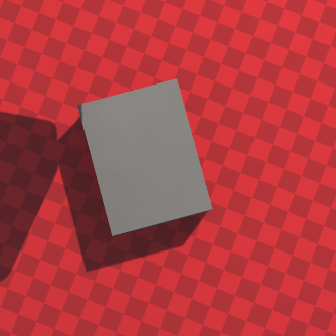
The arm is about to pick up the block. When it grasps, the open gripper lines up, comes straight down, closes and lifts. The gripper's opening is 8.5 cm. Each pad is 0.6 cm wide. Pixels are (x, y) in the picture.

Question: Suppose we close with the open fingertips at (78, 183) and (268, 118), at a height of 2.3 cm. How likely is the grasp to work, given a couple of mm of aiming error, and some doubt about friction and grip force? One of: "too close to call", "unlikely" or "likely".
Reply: likely
